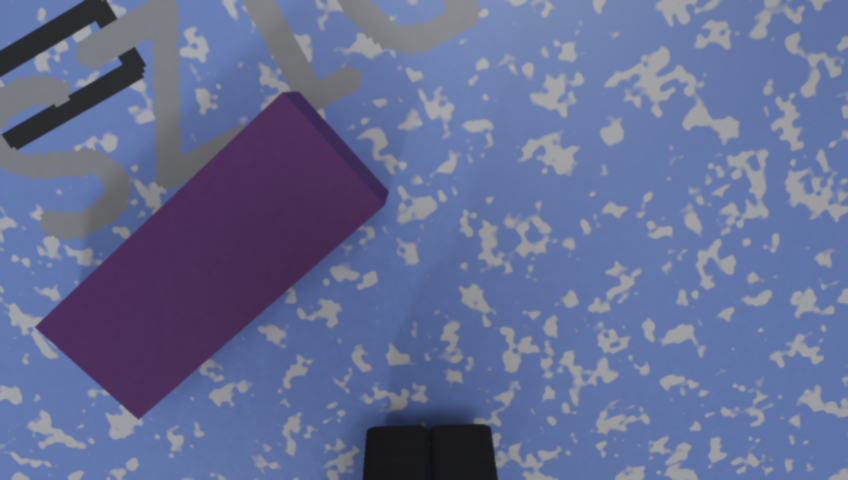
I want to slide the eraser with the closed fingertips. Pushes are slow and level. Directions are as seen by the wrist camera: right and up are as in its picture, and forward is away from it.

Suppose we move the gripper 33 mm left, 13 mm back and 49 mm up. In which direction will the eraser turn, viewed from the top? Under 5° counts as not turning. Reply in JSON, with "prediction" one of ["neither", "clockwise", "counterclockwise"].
{"prediction": "counterclockwise"}

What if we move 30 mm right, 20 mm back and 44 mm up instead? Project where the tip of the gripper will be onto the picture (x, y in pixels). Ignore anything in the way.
(660, 184)

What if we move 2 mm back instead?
(429, 467)
